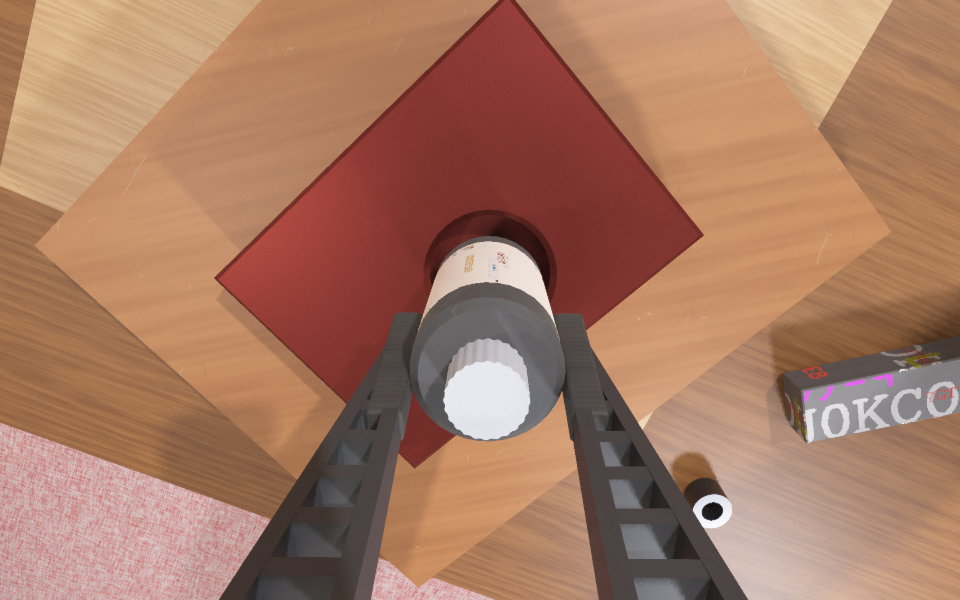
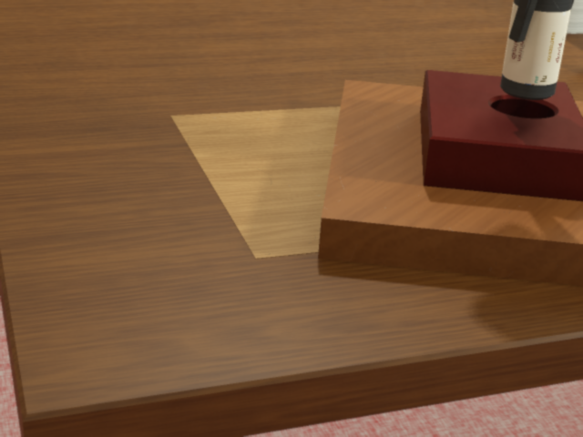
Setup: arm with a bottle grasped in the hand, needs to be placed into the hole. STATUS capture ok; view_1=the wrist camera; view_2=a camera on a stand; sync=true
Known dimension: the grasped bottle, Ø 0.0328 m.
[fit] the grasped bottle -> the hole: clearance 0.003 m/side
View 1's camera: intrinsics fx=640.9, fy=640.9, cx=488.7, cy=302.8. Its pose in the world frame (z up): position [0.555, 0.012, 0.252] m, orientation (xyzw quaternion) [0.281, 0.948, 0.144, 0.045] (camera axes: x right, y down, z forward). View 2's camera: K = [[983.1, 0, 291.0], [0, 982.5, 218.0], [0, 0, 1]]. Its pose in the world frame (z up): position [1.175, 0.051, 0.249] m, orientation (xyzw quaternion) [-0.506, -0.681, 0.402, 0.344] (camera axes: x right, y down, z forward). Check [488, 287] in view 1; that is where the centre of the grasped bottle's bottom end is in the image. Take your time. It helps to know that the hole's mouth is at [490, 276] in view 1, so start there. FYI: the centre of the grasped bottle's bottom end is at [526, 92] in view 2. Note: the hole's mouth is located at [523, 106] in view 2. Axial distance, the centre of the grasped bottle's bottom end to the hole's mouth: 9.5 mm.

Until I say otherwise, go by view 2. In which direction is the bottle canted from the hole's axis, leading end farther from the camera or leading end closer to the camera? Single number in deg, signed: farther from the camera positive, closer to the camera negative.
0
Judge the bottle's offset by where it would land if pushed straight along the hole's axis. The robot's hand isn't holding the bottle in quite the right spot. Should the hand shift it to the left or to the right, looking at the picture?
It should shift it to the left.
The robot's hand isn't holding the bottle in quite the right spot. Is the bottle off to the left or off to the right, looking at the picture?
It's off to the right.
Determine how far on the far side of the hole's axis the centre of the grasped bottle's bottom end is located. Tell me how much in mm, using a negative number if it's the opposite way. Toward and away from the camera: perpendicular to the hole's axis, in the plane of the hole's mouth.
-0.8
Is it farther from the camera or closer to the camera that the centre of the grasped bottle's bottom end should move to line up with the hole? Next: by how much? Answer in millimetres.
Farther, 0.8 mm
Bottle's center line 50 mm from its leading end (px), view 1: [487, 346]
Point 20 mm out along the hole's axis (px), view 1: [489, 294]
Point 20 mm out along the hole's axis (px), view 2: [528, 75]
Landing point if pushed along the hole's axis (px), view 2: [524, 106]
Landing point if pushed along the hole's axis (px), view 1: [489, 279]
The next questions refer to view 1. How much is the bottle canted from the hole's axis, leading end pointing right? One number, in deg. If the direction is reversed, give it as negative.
0
